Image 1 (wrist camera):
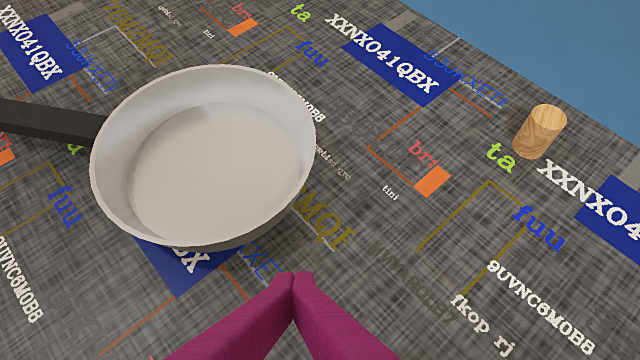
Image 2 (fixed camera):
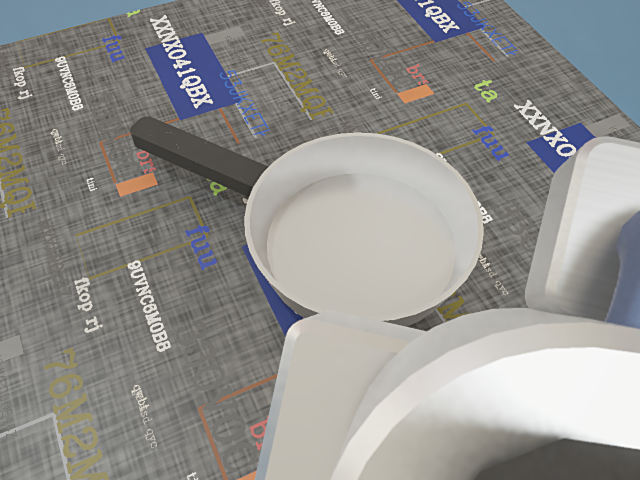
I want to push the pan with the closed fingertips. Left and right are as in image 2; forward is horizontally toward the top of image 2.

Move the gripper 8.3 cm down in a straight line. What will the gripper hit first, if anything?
Nothing
